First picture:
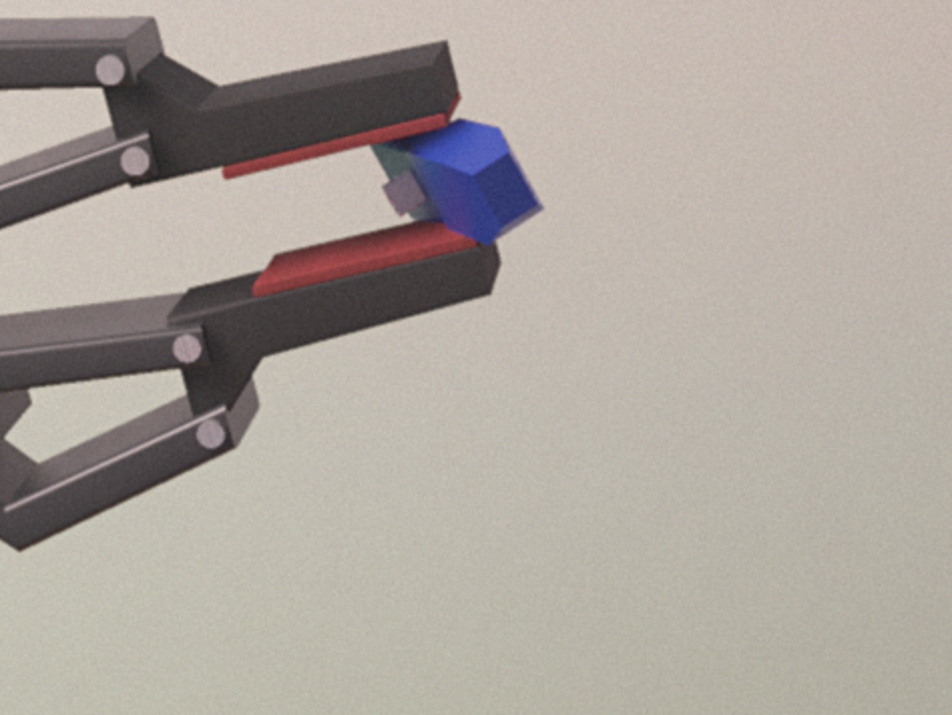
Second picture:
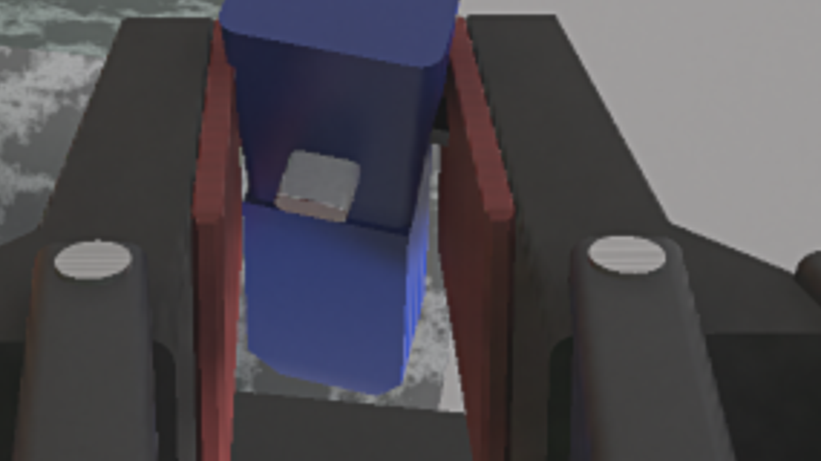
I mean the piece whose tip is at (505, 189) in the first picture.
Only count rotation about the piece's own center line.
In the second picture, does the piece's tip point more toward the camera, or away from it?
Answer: Away
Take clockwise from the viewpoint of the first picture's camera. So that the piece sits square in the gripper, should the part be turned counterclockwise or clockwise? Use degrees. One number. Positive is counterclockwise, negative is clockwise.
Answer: -15
